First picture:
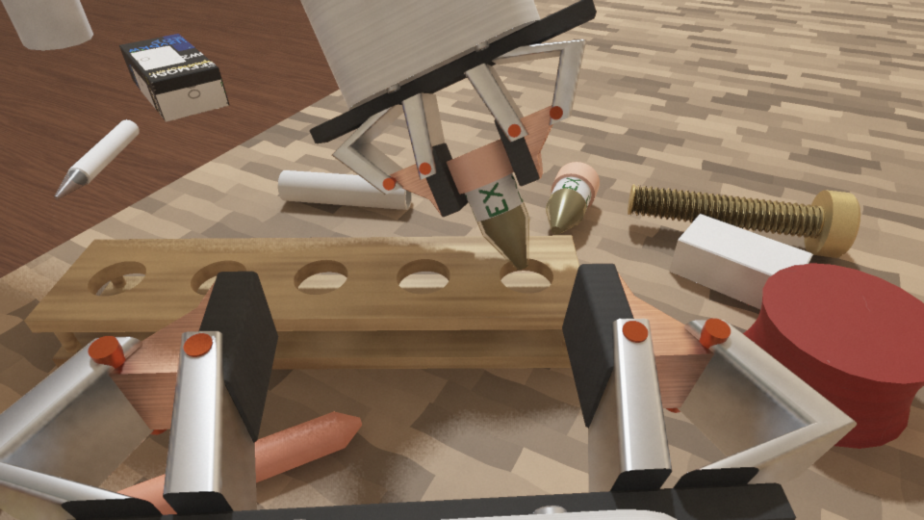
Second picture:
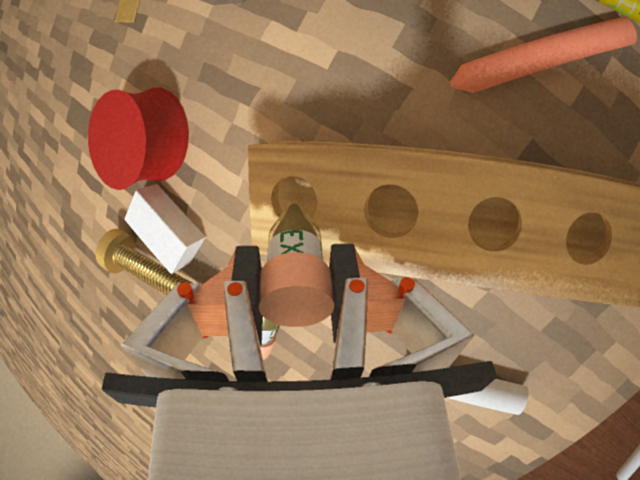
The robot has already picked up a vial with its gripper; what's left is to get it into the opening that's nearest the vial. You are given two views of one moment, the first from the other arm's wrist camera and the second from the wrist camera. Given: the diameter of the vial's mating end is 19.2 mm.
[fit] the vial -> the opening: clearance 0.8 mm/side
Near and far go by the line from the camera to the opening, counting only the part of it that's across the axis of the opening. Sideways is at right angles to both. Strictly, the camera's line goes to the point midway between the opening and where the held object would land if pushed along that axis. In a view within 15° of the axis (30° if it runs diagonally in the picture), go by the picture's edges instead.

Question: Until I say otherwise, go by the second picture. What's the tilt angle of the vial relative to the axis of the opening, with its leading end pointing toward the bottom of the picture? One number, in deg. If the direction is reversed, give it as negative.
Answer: -34

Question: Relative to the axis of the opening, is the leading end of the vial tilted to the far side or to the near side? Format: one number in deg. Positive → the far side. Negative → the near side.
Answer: 7

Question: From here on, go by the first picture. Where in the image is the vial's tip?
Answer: (522, 267)

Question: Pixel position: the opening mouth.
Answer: (526, 275)

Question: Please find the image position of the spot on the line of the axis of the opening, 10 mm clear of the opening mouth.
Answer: (527, 254)

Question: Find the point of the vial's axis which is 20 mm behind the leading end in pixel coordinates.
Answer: (503, 219)

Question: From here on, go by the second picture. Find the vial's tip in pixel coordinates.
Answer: (294, 206)

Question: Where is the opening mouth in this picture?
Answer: (293, 201)

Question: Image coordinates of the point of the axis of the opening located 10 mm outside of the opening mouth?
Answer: (282, 207)

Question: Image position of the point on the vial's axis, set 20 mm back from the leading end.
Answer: (294, 242)

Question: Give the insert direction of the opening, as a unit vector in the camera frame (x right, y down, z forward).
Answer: [0.34, -0.32, 0.88]

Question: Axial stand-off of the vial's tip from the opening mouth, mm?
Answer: 2.7 mm

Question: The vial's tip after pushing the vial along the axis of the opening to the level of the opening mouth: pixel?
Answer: (296, 204)

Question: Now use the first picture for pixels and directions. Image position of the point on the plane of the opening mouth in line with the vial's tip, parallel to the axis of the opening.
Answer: (522, 273)

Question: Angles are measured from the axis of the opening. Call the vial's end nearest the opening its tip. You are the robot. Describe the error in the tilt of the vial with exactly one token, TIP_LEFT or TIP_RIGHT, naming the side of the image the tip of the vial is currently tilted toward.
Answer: TIP_RIGHT

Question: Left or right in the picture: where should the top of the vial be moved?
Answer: Right
